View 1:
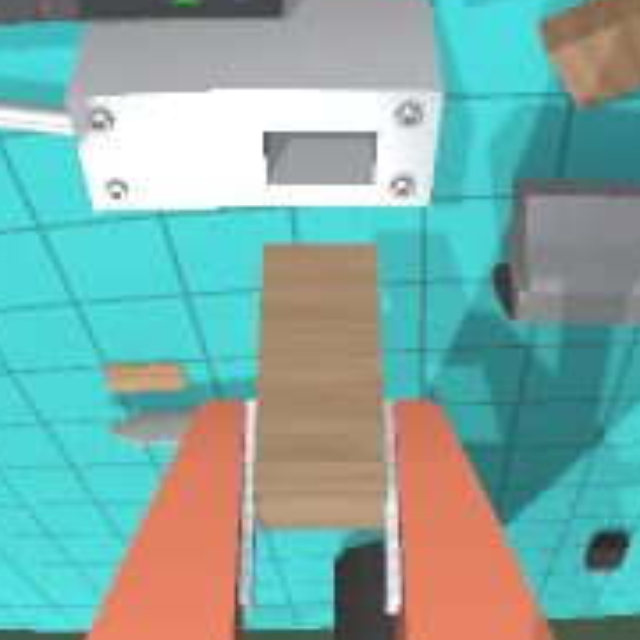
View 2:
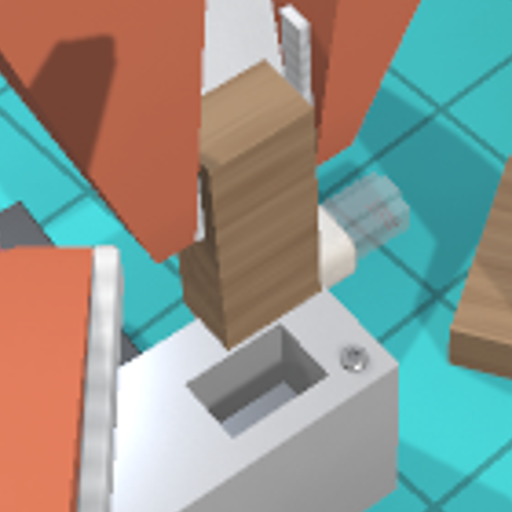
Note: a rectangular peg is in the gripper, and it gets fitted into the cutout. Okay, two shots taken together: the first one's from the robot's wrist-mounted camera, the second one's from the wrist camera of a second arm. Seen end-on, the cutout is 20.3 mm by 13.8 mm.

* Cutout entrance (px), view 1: [320, 158]
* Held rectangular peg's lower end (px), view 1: [320, 267]
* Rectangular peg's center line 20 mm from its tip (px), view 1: [320, 368]
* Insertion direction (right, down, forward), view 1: [0.00, -0.89, 0.47]
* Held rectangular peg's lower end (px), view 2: [252, 297]
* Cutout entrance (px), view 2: [256, 379]
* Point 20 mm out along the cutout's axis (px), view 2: [251, 312]
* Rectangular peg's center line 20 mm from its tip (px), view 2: [246, 220]
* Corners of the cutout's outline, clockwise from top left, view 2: [184, 384], [280, 322], [329, 375], [232, 439]
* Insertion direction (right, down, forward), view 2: [0.02, 0.54, 0.84]
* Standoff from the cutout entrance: 25.1 mm
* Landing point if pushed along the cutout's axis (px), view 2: [259, 383]
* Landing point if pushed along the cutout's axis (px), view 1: [320, 162]

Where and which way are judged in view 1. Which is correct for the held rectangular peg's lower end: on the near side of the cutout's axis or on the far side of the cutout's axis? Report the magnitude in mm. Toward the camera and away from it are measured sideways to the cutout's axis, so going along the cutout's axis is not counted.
0.9 mm to the far side

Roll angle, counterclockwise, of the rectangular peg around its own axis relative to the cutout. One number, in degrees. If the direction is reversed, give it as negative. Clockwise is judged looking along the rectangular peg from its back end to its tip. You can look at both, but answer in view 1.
0.0

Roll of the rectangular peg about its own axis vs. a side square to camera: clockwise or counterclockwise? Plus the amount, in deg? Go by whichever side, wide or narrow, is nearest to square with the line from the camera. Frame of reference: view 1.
0.0°

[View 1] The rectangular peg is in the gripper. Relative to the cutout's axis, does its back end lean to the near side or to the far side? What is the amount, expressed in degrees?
0.0°
